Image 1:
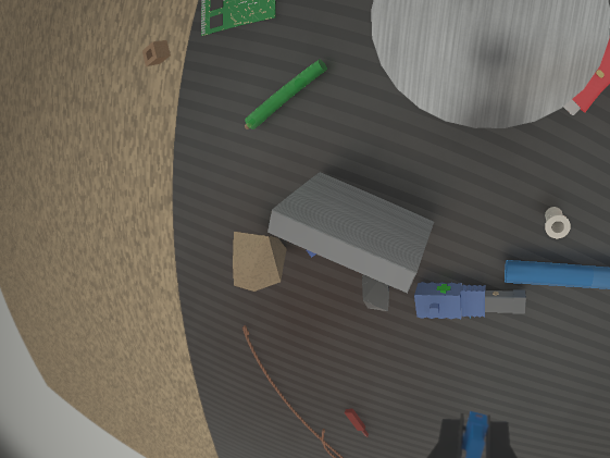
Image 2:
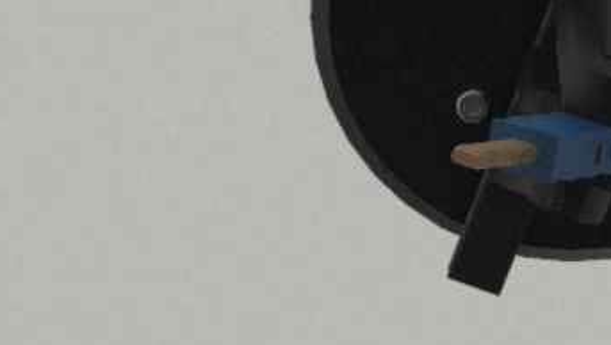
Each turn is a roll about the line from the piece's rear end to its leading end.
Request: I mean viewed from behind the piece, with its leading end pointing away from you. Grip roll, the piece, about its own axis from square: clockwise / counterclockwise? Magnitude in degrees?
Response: 12.6 degrees clockwise
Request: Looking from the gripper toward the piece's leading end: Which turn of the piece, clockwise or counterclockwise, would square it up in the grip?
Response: counterclockwise
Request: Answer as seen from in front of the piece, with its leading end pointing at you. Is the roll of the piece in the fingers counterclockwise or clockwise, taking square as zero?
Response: counterclockwise
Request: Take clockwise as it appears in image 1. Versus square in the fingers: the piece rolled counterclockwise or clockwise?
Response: clockwise
